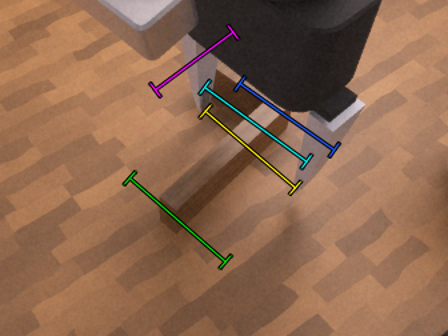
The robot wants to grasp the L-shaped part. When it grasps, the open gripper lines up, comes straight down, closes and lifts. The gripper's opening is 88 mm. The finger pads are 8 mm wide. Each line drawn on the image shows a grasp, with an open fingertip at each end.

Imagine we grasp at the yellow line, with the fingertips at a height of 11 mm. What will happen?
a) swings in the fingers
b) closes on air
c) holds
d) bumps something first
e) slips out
c
